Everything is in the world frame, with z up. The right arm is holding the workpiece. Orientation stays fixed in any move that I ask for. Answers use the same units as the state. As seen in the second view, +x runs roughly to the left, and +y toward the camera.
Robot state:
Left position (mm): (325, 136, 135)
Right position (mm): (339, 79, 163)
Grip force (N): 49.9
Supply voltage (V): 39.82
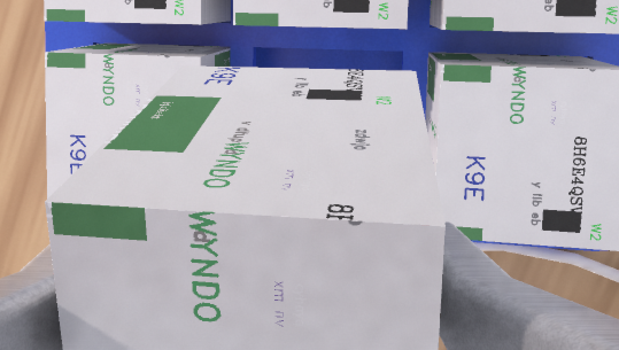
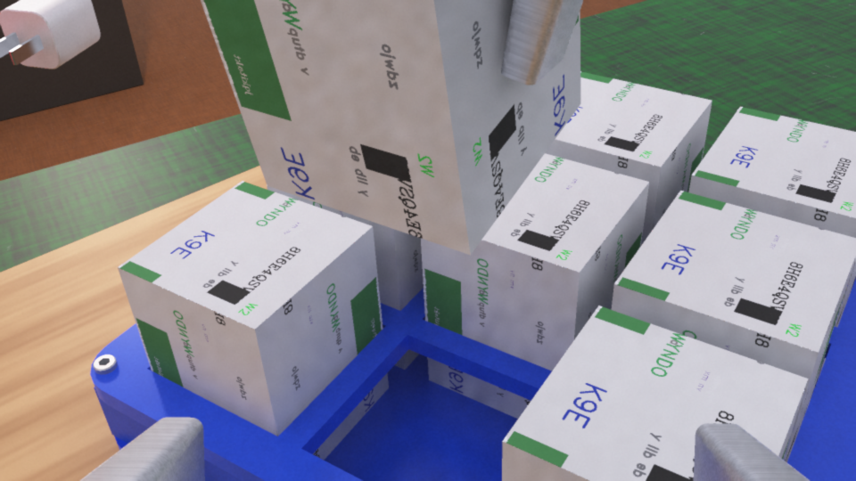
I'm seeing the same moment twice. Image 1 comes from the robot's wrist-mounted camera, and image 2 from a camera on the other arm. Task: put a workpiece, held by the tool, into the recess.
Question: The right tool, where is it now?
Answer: (339, 79, 163)
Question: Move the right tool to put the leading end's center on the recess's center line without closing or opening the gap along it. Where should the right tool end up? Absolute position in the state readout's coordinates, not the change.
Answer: (340, 81, 163)
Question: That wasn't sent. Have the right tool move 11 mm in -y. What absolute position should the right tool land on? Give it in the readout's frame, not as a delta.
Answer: (339, 68, 163)
